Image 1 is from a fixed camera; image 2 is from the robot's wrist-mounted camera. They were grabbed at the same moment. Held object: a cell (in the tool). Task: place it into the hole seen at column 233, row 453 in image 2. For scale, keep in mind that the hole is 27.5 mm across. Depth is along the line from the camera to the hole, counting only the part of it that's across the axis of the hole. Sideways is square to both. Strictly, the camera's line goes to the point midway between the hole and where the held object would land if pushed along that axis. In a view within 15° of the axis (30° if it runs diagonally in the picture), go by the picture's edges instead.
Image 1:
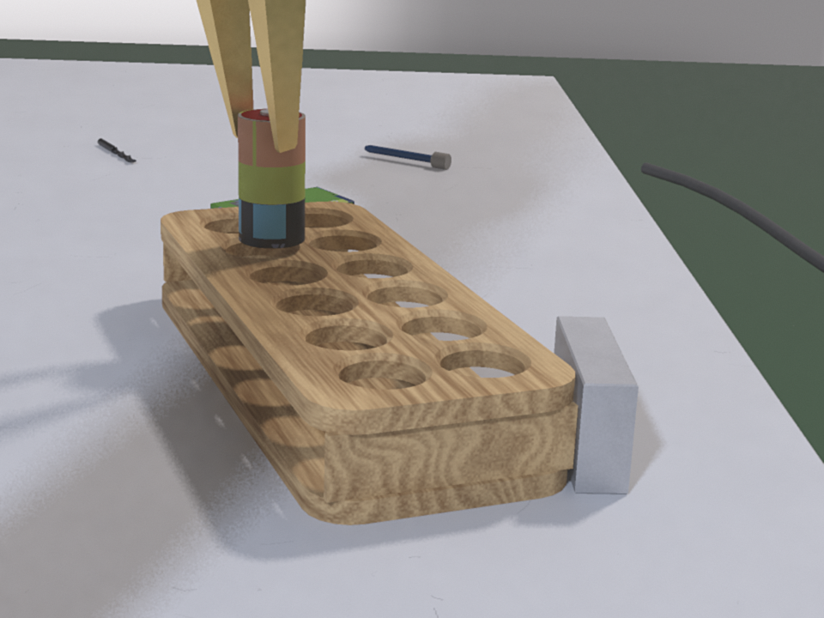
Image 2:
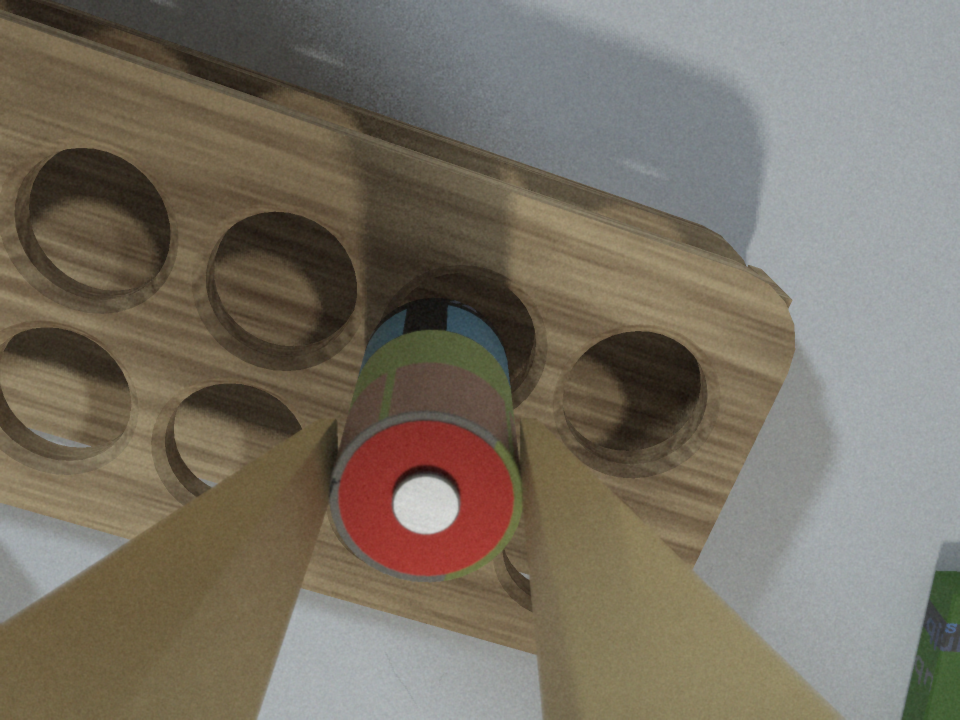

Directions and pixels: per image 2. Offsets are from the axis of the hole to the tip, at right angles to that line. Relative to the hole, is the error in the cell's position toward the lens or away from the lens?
Toward the lens
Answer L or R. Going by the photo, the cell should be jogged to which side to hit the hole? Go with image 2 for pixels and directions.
L
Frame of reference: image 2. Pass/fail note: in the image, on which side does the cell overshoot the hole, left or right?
Right
